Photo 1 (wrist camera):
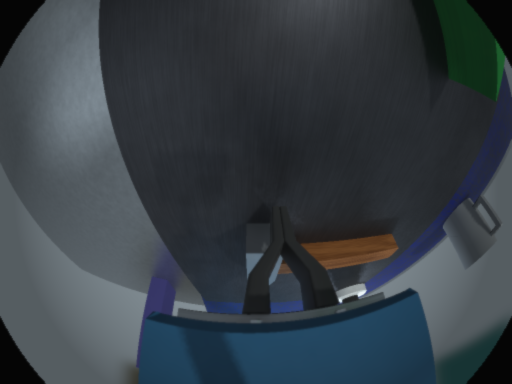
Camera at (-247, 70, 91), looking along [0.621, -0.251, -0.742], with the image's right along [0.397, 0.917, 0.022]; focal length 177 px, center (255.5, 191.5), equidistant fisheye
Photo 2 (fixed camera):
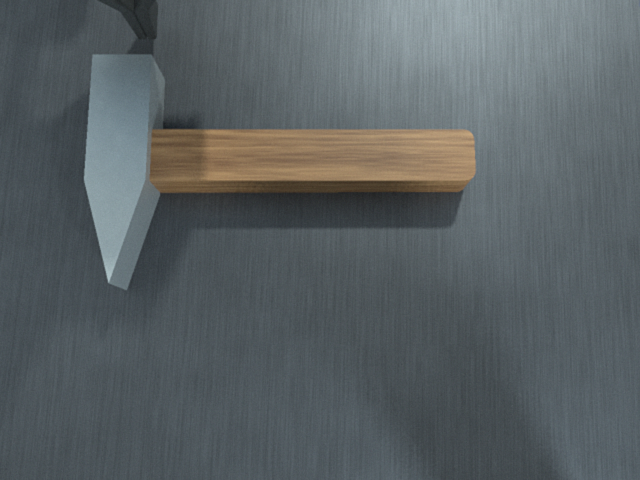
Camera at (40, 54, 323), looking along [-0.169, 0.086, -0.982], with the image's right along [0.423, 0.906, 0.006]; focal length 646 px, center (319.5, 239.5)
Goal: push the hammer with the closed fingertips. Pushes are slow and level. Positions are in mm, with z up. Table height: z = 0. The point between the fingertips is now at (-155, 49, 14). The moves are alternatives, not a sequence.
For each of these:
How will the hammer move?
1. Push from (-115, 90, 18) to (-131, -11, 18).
It slides, and turns counterclockwise by about 50° (seen from above).
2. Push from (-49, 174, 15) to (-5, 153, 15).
It slides, and turns clockwise by about 15° (seen from above).
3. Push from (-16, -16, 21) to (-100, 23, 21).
It slides along with almost no turn.
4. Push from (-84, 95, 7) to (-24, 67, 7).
It slides, and turns clockwise by about 40° (seen from above).
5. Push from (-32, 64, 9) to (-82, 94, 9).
It slides, and turns counterclockwise by about 35° (seen from above).
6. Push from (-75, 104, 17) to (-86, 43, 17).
It slides, and turns clockwise by about 15° (seen from above).
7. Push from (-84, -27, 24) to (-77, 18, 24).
It slides, and turns counterclockwise by about 15° (seen from above).
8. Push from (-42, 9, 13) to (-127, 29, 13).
It slides, and turns counterclockwise by about 20° (seen from above).
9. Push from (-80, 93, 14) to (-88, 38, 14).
It slides, and turns clockwise by about 15° (seen from above).
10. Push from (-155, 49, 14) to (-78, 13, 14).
It slides along with almost no turn.
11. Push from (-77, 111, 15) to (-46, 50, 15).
It slides, and turns clockwise by about 40° (seen from above).
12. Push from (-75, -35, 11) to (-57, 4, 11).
It slides, and turns counterclockwise by about 25° (seen from above).
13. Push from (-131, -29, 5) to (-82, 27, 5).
It slides along with almost no turn.
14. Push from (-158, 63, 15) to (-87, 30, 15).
It slides, and turns clockwise by about 10° (seen from above).
